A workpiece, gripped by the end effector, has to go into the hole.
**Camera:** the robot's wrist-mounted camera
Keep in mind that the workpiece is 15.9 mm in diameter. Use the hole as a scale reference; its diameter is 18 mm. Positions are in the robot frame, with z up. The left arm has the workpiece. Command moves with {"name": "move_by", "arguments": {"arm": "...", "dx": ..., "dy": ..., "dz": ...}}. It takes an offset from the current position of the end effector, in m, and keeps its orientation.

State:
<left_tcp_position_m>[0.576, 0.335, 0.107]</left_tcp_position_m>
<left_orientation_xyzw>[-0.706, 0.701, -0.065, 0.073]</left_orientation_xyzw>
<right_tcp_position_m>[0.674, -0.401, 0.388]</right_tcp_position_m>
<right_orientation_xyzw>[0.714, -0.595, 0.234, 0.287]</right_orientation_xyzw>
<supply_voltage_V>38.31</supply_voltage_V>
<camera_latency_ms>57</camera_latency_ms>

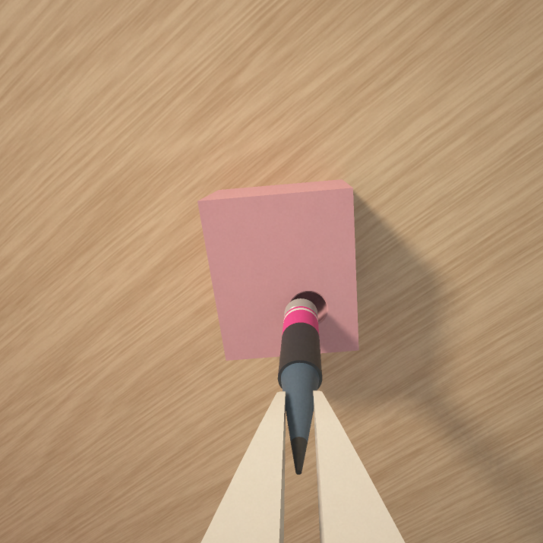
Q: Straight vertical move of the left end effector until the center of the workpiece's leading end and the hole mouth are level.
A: {"name": "move_by", "arguments": {"arm": "left", "dx": 0.000, "dy": 0.000, "dz": -0.003}}

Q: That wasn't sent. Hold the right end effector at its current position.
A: {"name": "move_by", "arguments": {"arm": "right", "dx": 0.000, "dy": 0.000, "dz": 0.000}}
